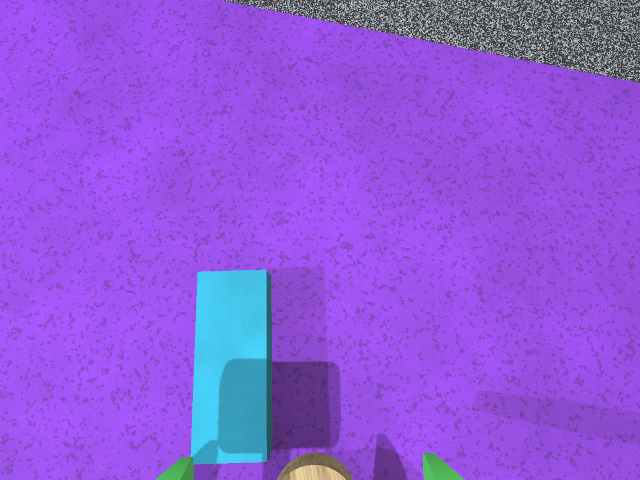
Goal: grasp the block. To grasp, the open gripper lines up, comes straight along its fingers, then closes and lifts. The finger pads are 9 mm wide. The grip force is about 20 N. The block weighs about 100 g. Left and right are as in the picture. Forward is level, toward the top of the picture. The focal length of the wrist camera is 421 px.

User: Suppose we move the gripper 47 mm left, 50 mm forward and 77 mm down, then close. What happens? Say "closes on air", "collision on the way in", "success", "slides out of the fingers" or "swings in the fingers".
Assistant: success

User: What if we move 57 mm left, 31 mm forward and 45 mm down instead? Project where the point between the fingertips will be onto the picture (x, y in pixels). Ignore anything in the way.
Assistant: (200, 372)

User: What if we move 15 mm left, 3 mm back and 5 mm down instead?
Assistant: (269, 470)
